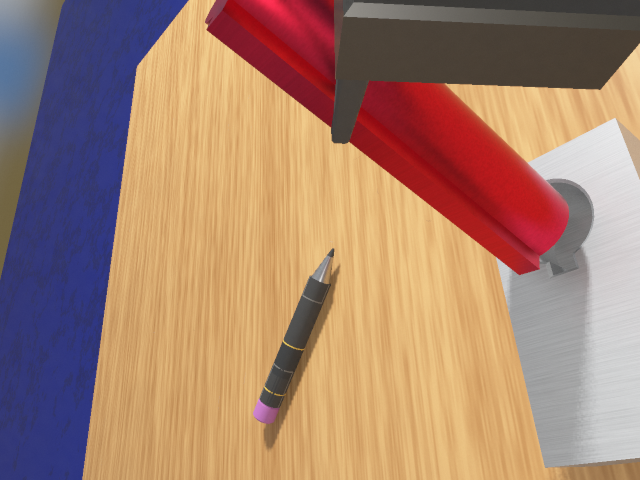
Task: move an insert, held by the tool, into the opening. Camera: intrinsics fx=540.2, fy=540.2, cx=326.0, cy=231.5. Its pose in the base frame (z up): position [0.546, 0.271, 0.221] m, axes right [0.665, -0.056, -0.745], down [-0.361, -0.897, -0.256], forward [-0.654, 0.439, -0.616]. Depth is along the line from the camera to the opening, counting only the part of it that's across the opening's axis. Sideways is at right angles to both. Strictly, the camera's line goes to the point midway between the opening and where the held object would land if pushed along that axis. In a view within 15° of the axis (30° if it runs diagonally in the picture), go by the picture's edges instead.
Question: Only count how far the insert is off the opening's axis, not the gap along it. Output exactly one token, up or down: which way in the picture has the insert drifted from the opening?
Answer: down
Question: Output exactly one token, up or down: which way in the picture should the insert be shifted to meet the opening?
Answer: up
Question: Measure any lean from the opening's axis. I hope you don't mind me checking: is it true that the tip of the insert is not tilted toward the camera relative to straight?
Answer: No
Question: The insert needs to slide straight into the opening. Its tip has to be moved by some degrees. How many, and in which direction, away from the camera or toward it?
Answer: 13 degrees, away from the camera.
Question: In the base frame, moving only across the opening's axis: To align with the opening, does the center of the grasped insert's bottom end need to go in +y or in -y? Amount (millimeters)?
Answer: +y, 4.0 mm
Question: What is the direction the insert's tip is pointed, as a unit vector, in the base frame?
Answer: [0.02, -0.29, -0.96]
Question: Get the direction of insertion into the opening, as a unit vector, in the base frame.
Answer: [0.00, 0.00, -1.00]
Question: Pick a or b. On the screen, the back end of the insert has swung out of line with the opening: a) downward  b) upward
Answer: b
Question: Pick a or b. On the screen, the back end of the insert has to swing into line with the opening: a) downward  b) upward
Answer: a
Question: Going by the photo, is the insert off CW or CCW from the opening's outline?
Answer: It's off 5° CW.
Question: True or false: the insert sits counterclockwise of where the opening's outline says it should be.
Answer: False.
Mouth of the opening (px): [548, 220]
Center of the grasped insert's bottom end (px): [529, 225]
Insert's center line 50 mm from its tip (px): [418, 129]
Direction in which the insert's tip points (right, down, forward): [0.74, 0.49, 0.45]
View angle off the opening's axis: 32°
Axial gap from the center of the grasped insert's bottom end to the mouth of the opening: 10.4 mm
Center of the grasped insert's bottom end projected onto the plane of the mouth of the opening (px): [546, 234]
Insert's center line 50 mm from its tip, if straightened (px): [424, 171]
